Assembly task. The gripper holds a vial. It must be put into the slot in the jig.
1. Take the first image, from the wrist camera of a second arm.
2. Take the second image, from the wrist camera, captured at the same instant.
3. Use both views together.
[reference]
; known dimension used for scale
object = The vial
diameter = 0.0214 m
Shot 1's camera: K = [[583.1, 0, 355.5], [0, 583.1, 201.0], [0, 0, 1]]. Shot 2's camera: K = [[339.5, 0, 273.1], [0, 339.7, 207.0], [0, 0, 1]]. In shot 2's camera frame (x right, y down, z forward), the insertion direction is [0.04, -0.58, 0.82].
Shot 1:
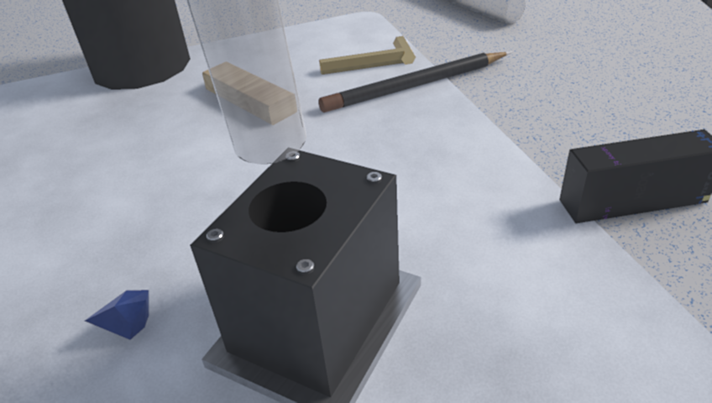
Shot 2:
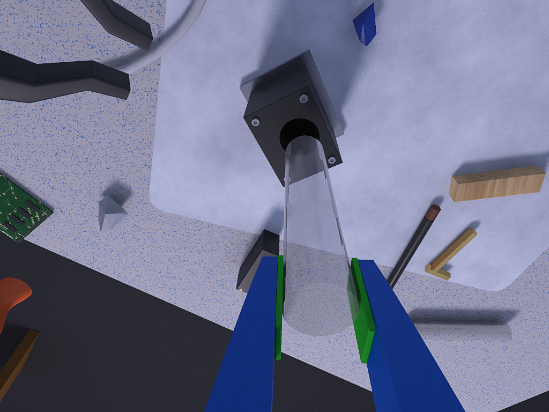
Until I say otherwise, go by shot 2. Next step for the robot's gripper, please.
Swing the vial's back end 3° to the far side, pivoting on its leading end. Move the vial 2.2 mm left. Then slide it straight in.
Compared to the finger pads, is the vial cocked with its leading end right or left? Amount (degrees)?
0°
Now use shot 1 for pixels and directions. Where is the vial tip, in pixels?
x=270, y=143
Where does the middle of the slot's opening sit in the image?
x=287, y=205
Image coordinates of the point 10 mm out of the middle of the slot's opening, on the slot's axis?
x=283, y=180
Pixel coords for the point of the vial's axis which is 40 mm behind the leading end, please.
x=236, y=12
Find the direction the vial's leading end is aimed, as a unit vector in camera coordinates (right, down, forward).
[0.11, 0.74, 0.66]
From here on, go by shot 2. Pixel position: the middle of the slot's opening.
x=299, y=137
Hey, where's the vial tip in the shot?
x=304, y=153
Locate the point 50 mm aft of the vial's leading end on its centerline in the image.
x=309, y=198
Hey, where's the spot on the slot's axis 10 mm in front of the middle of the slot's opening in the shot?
x=299, y=144
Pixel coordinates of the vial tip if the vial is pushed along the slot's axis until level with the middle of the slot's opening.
x=303, y=136
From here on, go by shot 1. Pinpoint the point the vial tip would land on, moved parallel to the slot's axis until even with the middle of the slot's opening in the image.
x=282, y=203
